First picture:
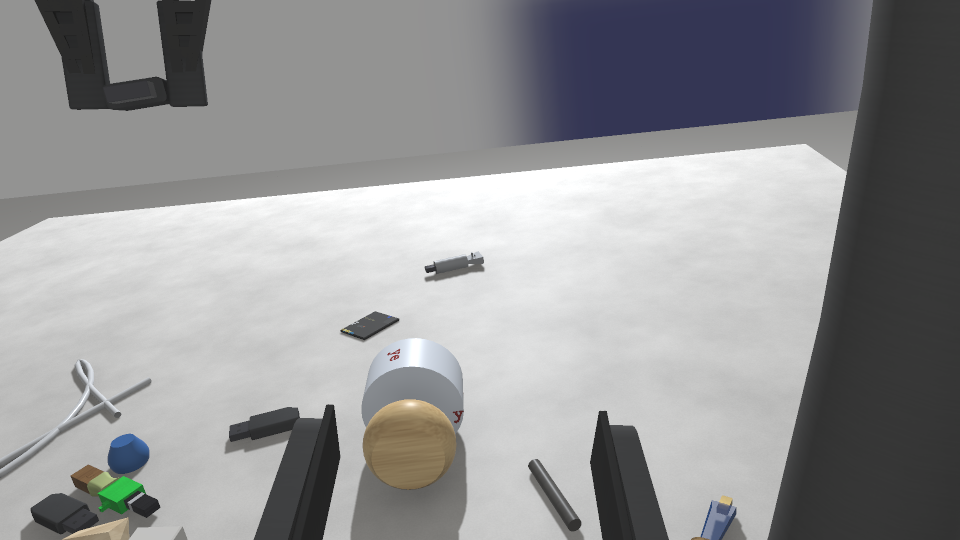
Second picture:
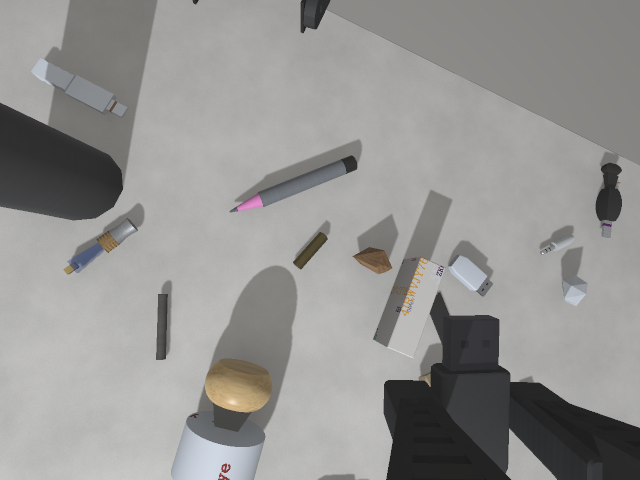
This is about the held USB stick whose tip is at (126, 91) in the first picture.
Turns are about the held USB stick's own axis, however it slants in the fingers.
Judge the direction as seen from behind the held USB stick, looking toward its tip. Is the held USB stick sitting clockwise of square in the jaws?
yes
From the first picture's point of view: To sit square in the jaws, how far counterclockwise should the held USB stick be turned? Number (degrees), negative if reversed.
-8
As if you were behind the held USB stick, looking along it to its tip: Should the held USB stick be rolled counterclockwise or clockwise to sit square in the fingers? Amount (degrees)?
counterclockwise, 8 degrees
